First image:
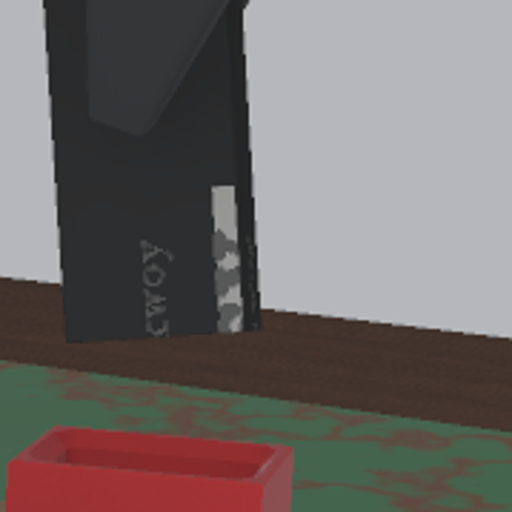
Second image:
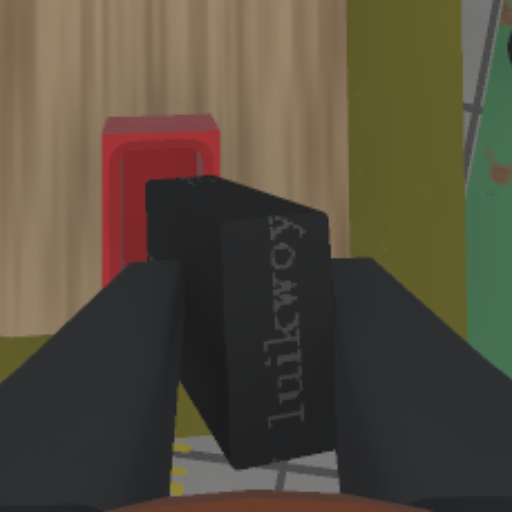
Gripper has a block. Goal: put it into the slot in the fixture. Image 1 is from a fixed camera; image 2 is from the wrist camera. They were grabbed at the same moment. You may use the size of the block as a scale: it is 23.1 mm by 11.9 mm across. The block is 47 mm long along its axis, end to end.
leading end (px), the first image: (164, 337)
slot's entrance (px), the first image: (153, 452)
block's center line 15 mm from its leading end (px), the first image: (156, 218)
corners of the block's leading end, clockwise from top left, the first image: (64, 343), (245, 331), (263, 330), (88, 342)
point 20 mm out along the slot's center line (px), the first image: (158, 297)
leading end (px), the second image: (183, 252)
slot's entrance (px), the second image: (162, 224)
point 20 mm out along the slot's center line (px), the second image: (165, 264)
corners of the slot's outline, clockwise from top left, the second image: (119, 153), (202, 149), (203, 295), (120, 301)
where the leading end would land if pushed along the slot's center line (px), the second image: (179, 224)
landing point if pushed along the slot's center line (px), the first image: (160, 447)
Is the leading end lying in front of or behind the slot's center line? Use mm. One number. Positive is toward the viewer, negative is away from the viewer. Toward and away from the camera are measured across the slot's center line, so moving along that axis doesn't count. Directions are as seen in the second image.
-0.5
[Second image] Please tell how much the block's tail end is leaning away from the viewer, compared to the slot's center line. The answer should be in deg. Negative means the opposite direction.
-7.1
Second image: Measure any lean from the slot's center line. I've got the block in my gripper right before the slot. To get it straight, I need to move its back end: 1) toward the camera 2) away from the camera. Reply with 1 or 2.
2
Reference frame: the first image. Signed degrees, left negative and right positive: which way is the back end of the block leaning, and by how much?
-5.7°
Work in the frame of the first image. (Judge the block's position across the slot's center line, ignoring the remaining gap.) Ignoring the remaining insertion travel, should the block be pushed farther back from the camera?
No.
